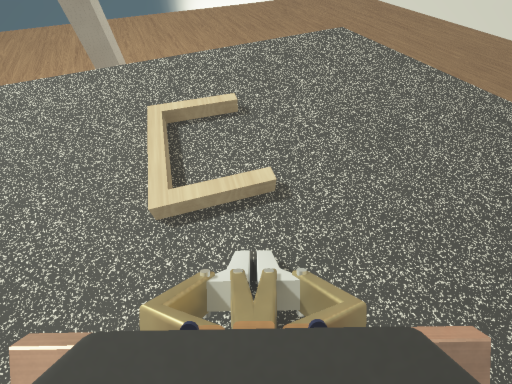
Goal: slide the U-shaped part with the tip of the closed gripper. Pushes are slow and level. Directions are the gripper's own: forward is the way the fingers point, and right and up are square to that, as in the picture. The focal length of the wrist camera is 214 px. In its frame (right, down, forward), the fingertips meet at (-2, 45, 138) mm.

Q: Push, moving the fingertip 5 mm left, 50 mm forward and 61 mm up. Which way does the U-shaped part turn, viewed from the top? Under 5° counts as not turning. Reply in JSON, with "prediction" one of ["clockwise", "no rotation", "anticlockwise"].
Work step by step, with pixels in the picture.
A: The push goes from (253, 260) to (247, 171).
In the picture, it goes mostly up.
The center of mass is at (187, 146).
The push's line passes right of the center of mass.
Pushing up, right of the center of mass, turns it counterclockwise.
Answer: {"prediction": "anticlockwise"}

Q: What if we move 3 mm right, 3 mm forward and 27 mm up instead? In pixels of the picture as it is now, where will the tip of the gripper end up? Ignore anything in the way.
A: (257, 219)

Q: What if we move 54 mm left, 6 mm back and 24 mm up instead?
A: (164, 227)

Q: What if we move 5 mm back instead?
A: (253, 263)
